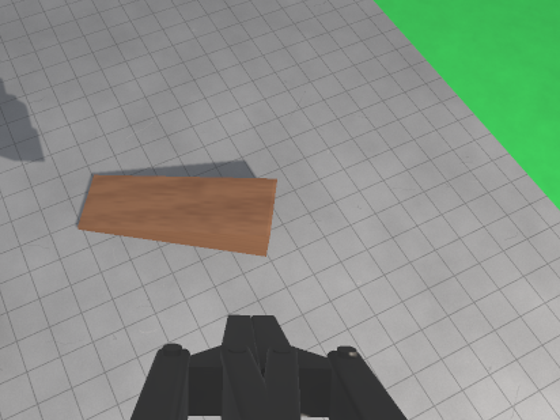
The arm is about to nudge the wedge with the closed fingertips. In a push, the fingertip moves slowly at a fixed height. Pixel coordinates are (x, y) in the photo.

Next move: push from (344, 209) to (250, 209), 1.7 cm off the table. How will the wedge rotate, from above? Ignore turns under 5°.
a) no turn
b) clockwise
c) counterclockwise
a
